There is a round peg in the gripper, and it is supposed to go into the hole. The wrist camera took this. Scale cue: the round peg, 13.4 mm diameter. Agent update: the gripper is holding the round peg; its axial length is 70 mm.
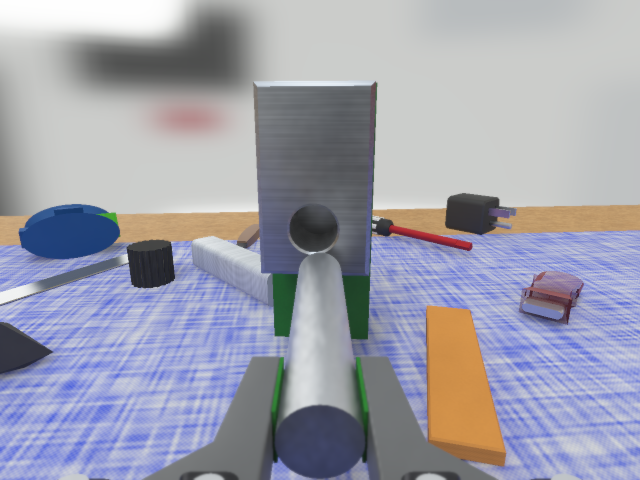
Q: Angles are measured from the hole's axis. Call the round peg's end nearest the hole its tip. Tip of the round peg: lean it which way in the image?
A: Right
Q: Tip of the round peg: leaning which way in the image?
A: Left
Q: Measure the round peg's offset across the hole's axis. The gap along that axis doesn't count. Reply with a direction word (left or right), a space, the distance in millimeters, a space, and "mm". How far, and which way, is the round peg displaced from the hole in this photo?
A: right 5.4 mm
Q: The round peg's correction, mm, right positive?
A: -5.4 mm
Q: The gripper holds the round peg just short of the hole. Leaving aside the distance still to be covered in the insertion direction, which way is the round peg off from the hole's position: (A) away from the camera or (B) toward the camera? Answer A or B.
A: A
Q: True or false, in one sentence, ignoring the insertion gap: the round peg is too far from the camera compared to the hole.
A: True, it is too far from the camera.
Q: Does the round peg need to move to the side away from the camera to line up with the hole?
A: No
